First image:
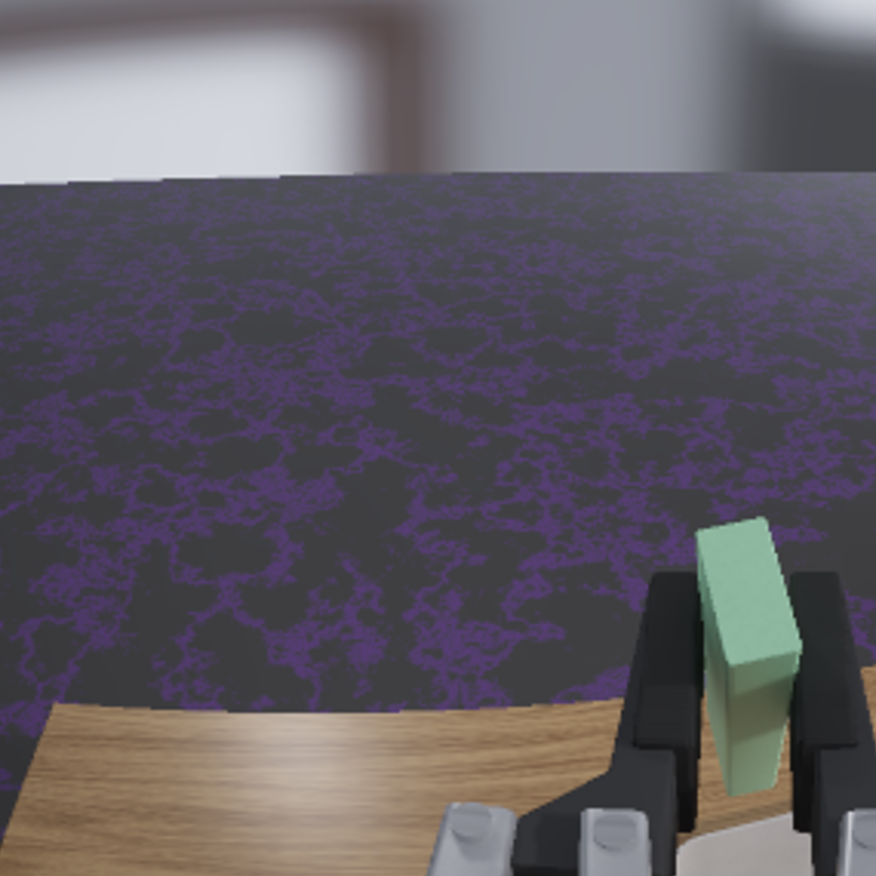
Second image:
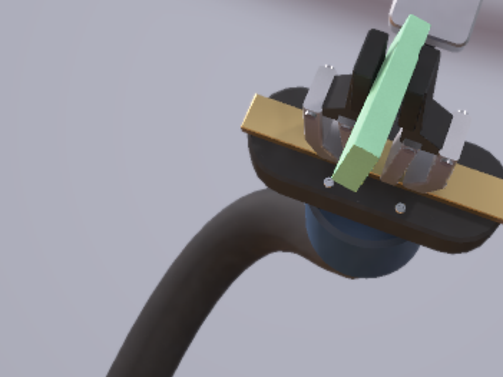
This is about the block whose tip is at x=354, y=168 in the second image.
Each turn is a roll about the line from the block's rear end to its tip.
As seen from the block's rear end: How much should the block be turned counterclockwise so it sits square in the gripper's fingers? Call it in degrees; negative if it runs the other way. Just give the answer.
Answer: -13
